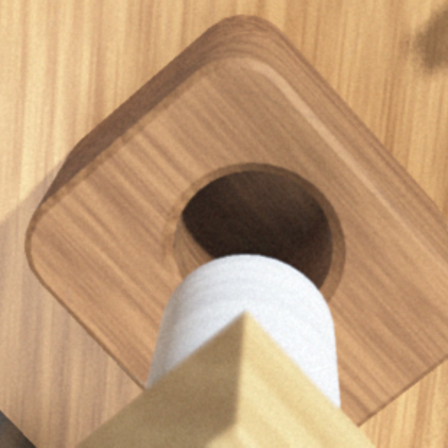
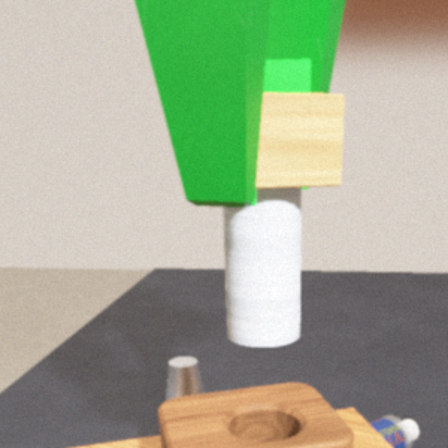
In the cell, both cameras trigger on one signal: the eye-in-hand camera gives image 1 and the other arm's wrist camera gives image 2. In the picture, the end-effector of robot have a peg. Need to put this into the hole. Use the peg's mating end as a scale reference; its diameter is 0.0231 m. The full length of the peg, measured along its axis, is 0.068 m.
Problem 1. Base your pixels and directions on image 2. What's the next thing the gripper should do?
It's lined up and straight, so slide it straight in.
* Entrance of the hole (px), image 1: (252, 251)
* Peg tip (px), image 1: (246, 337)
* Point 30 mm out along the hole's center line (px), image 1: (246, 333)
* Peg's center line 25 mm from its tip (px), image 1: (239, 433)
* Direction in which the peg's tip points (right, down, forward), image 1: [0.06, -0.21, 0.98]
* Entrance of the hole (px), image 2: (264, 420)
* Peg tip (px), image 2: (263, 334)
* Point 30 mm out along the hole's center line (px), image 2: (263, 338)
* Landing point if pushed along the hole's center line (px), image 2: (264, 421)
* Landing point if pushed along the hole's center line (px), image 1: (253, 251)
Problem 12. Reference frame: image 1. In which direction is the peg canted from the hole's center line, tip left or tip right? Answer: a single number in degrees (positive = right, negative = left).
0
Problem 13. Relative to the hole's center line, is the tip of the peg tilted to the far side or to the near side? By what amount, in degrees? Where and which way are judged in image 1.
0°
